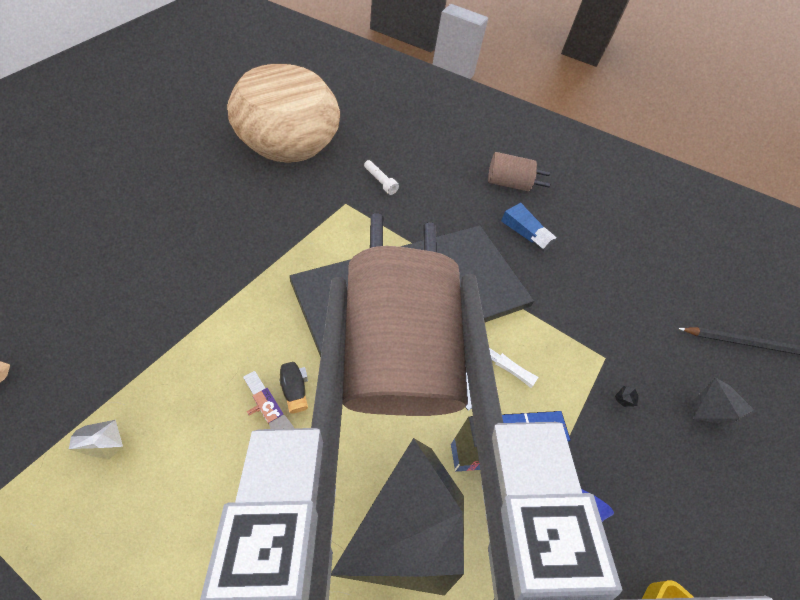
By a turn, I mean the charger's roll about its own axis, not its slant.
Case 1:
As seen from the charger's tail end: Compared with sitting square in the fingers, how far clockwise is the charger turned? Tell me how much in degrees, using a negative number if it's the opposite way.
+17
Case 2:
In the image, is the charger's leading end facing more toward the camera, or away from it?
away
